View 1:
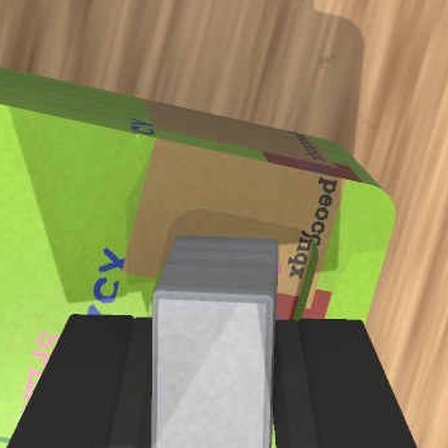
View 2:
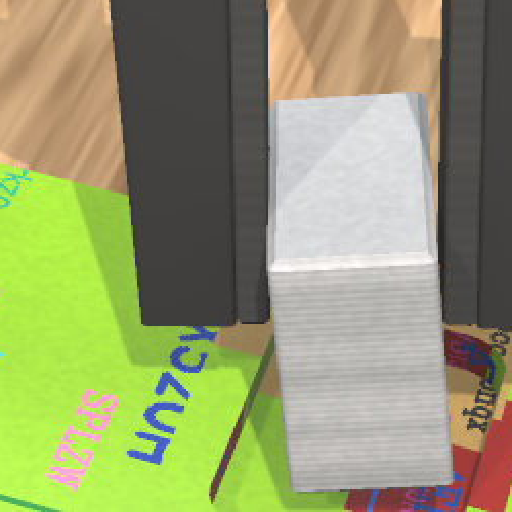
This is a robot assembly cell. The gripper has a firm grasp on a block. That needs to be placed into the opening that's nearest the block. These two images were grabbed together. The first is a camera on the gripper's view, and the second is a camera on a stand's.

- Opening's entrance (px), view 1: (220, 332)
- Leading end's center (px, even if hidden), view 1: (225, 328)
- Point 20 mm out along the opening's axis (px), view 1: (245, 413)
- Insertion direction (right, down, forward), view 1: [-0.13, -0.21, 0.97]
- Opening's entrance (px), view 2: (362, 427)
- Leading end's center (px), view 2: (369, 400)
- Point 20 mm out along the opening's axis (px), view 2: (399, 217)
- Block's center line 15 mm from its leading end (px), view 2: (354, 237)
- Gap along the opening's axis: 0.0017 m
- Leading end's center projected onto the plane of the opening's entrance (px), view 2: (366, 417)
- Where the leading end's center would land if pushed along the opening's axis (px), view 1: (223, 322)
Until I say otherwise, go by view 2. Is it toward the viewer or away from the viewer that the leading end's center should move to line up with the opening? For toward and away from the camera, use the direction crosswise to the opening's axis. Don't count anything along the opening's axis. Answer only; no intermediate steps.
Toward
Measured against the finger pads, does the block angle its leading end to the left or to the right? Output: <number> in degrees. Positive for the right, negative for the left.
4
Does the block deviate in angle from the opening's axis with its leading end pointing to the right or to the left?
Right
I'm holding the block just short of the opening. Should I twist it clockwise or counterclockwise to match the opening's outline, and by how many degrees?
Clockwise, 13 degrees.
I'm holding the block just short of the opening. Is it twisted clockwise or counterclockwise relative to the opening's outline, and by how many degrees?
Counterclockwise, 13 degrees.
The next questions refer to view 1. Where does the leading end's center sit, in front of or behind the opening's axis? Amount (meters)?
0.0011 m in front
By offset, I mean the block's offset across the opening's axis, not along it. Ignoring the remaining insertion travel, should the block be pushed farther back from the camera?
Yes.
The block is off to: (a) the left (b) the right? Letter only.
b
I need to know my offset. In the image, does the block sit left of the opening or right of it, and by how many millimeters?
Right of it, 0.7 mm
